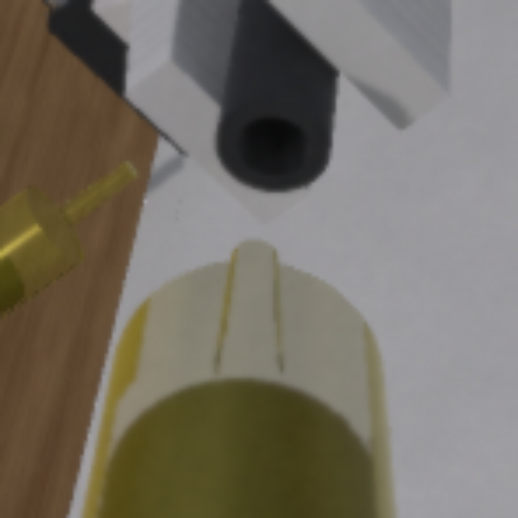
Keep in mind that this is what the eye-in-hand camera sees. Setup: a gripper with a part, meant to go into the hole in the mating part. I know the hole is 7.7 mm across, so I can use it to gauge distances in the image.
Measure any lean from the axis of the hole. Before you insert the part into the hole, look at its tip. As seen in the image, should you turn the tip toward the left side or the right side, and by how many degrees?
The right side, 2 degrees
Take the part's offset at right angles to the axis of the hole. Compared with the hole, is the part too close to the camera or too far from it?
Too close
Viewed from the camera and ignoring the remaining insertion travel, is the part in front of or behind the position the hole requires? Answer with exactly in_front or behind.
in_front
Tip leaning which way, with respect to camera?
Away from the camera.
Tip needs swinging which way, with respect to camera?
Toward the camera.
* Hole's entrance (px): (273, 146)
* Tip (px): (254, 261)
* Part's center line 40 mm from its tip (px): (241, 495)
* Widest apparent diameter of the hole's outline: 73 px
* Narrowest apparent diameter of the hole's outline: 58 px
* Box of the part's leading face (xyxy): [230, 239, 278, 283]
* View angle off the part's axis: 25°
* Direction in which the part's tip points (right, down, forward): [0.03, -0.38, 0.92]
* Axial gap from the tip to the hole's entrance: 23.3 mm
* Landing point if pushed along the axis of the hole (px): (275, 115)
